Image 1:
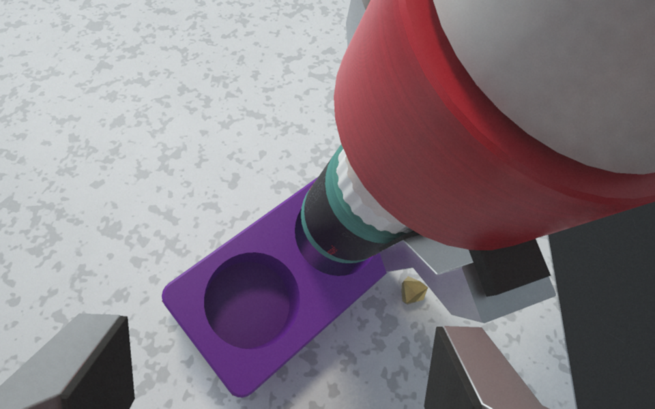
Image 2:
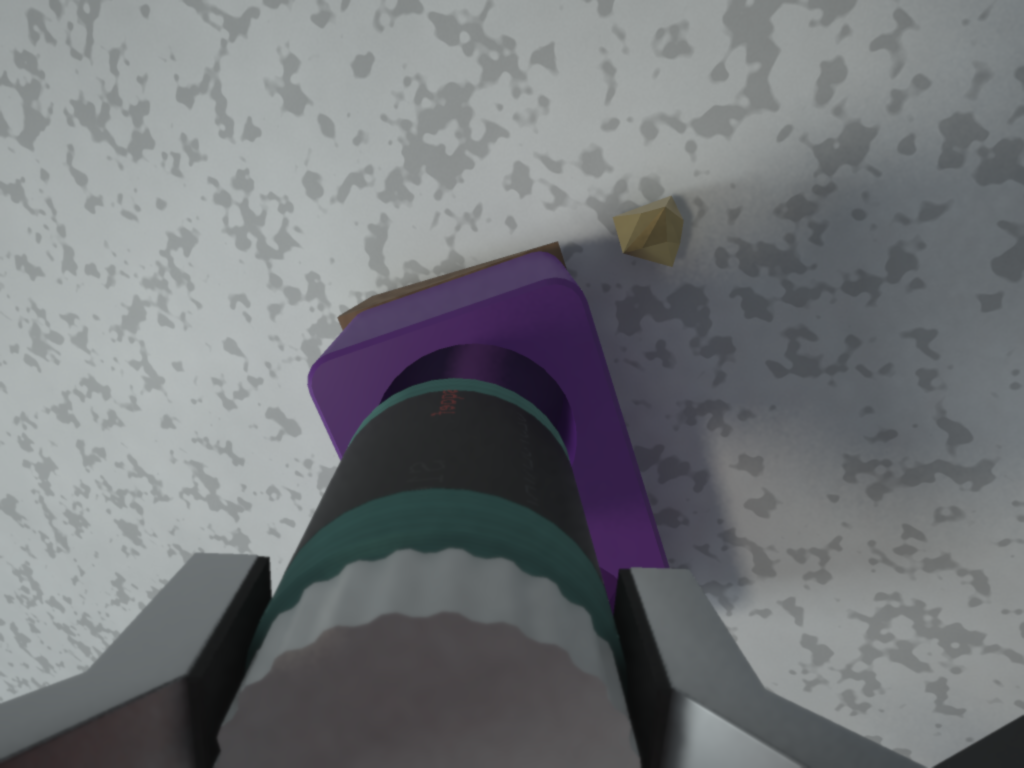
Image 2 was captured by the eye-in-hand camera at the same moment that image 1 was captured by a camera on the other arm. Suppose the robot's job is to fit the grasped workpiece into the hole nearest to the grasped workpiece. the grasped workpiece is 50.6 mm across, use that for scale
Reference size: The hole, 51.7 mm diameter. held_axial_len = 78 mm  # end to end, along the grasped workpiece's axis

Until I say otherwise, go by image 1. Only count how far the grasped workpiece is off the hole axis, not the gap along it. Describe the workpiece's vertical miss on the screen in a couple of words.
Too far up
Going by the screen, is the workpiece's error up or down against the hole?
The error is up on the screen.
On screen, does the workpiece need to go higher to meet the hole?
No
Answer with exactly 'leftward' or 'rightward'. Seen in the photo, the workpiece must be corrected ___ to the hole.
rightward
